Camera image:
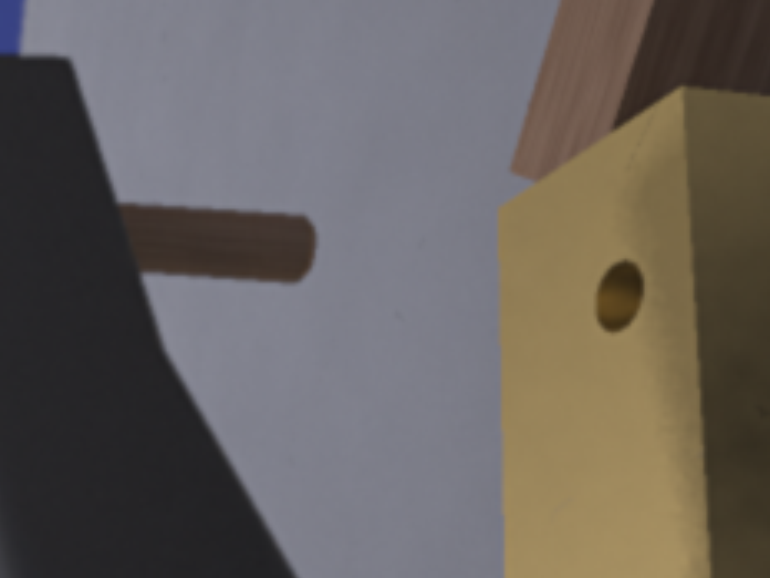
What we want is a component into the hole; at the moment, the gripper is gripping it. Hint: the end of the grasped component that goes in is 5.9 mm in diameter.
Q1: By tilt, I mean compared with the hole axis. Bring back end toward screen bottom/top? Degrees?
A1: Toward screen top, 3°
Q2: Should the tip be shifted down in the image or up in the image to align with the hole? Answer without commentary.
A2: Down
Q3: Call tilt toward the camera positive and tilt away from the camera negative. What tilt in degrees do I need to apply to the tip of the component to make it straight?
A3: -4°
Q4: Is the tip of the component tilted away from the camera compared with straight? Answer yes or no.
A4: no
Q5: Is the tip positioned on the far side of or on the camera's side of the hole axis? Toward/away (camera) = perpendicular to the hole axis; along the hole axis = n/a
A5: Far side
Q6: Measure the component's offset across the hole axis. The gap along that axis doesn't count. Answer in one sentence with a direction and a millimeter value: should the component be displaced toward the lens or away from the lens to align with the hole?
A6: It should be displaced 2.2 mm toward the lens.
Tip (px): (307, 250)
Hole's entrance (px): (618, 296)
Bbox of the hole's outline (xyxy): [595, 259, 643, 333]
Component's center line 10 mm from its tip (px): (187, 241)
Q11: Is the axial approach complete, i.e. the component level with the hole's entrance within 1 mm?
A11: No
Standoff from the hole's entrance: 25.4 mm
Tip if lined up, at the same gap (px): (315, 261)
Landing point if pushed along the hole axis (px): (605, 284)
